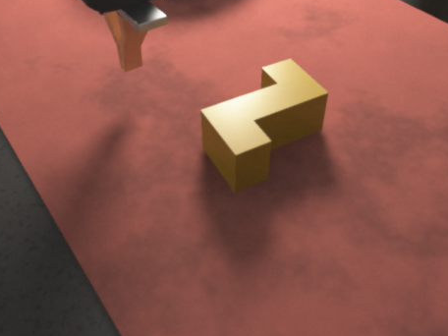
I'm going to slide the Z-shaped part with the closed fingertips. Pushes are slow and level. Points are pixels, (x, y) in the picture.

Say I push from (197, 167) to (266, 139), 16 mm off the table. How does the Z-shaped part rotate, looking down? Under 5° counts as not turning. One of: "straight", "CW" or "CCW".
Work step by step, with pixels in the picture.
In the picture, it goes mostly right.
The center of mass is at (264, 120).
The push's line passes below the center of mass.
Pushing right, below the center of mass, turns it counterclockwise.
Answer: CCW
